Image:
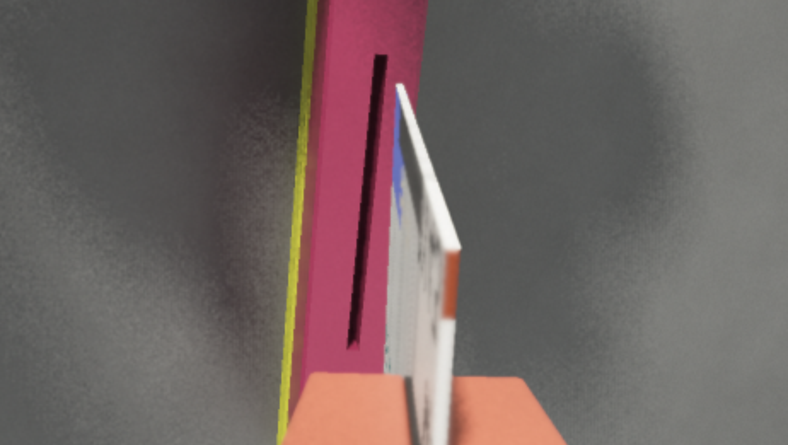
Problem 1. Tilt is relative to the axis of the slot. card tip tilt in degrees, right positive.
5

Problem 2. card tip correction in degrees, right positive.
-5

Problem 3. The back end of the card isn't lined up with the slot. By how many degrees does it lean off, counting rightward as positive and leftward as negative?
-5°

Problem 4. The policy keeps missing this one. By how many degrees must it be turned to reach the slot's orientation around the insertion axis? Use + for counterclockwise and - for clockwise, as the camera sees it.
-4°

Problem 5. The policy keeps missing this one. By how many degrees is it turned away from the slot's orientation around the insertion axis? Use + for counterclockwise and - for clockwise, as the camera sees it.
4°

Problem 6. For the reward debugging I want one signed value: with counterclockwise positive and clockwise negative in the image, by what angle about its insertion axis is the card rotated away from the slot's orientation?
4°
